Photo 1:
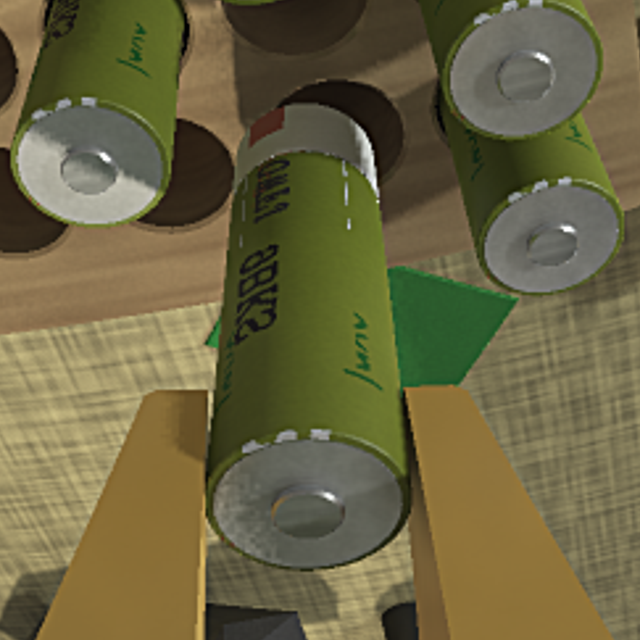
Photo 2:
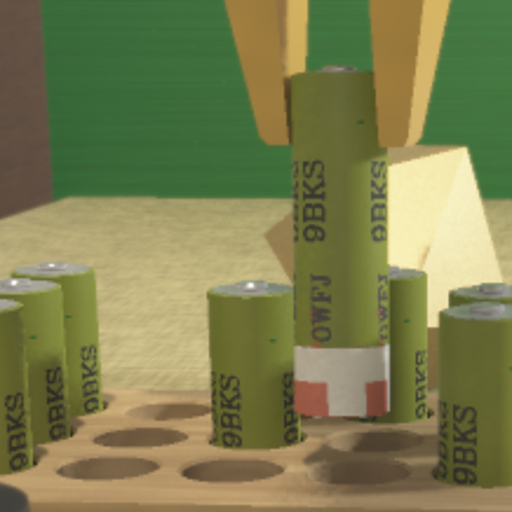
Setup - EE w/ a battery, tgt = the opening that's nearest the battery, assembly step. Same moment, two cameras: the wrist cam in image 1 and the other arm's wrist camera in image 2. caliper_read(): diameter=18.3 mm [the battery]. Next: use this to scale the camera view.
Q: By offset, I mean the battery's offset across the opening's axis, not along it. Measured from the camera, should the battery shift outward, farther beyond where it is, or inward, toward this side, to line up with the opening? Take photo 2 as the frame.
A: Inward
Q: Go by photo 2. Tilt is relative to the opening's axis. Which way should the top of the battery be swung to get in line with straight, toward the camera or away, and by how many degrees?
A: Toward the camera, 7°
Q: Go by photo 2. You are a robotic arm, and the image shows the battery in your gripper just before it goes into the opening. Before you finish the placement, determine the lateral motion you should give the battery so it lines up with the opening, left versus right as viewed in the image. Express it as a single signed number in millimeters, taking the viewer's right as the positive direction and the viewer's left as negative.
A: +3.0 mm
